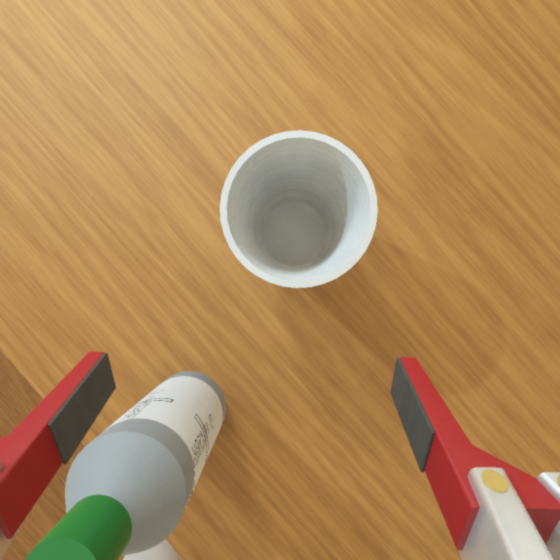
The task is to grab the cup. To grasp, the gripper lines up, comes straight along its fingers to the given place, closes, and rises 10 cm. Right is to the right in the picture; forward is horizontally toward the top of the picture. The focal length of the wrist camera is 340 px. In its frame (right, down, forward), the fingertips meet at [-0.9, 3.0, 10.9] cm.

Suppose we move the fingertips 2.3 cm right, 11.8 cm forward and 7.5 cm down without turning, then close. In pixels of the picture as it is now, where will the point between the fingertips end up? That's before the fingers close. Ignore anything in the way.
[307, 118]

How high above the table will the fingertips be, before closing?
9.2 cm

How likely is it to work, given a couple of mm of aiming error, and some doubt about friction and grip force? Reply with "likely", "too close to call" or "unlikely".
unlikely
